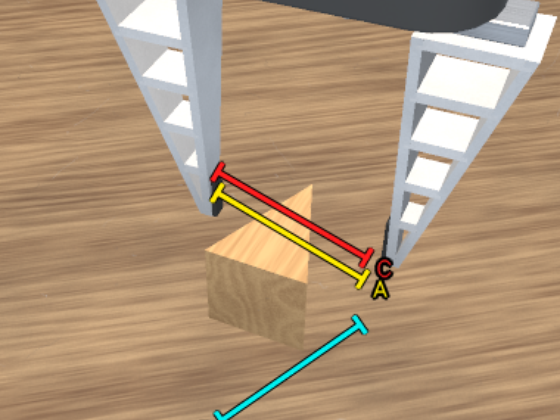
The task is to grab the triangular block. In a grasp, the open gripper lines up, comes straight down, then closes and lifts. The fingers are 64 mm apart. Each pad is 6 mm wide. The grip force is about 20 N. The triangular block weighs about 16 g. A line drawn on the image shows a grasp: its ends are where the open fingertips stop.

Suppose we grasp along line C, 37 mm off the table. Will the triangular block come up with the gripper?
No.
